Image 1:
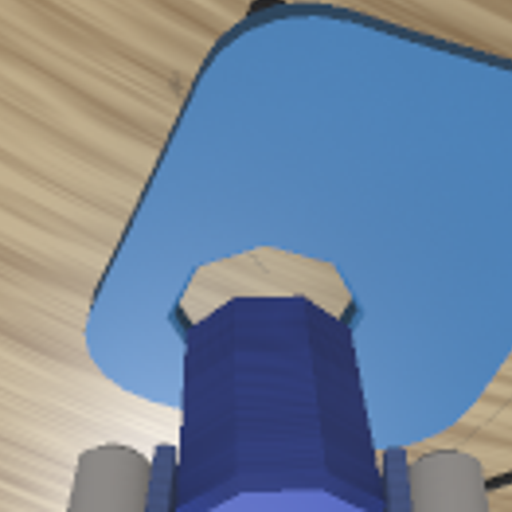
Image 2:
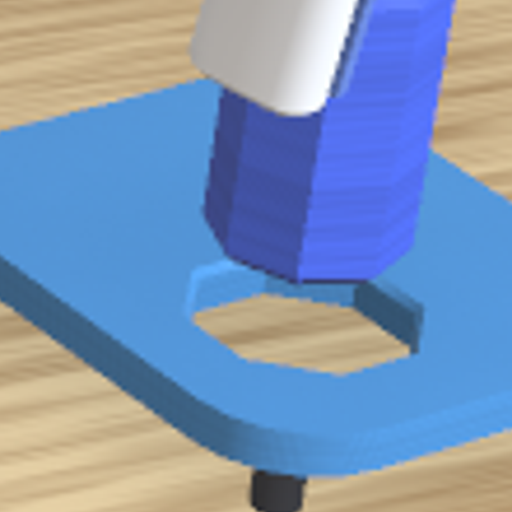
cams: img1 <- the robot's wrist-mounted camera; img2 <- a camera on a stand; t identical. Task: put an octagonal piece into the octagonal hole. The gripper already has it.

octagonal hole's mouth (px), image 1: (266, 317)
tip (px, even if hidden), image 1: (268, 347)
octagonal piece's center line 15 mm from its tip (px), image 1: (274, 434)
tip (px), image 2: (305, 242)
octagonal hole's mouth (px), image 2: (304, 310)
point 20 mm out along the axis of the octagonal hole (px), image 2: (334, 123)
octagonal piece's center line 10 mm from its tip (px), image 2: (320, 148)
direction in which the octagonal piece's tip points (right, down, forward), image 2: [-0.07, 0.84, 0.53]
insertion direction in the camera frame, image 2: [-0.07, 0.84, 0.53]
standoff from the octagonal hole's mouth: 7.1 mm
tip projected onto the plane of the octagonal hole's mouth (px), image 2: (294, 307)
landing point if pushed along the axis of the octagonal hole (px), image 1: (265, 311)
